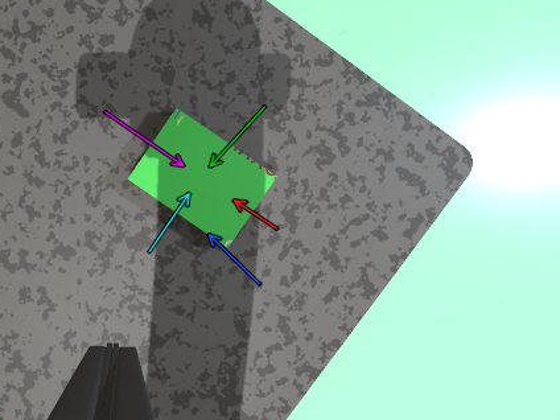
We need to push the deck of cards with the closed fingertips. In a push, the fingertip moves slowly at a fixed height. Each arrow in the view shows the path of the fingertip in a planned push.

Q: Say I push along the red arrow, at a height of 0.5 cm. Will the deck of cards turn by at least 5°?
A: No
